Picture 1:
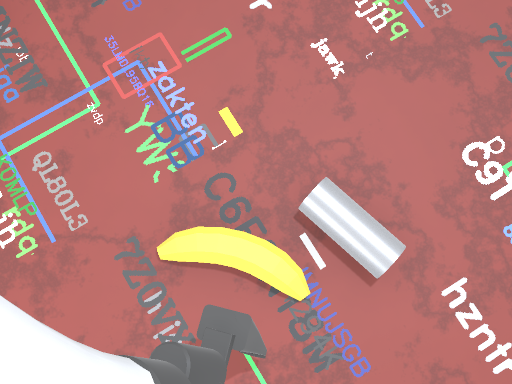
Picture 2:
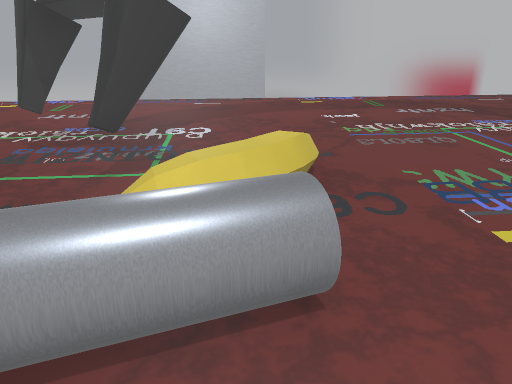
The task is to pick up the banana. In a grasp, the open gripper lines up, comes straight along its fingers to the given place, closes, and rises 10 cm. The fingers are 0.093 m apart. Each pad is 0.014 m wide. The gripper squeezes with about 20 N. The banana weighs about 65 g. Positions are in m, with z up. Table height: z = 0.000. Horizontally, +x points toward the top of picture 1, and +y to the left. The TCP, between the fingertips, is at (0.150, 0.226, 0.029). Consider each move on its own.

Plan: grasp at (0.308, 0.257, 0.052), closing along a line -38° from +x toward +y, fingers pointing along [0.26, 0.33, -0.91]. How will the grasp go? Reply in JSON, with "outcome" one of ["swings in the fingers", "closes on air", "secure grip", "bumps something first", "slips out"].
{"outcome": "closes on air"}

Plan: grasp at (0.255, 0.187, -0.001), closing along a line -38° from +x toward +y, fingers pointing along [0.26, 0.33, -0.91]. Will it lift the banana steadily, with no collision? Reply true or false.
false

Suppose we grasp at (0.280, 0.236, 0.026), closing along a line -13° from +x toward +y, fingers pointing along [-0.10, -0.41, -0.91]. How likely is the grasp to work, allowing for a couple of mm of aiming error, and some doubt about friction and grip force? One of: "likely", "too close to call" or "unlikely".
too close to call
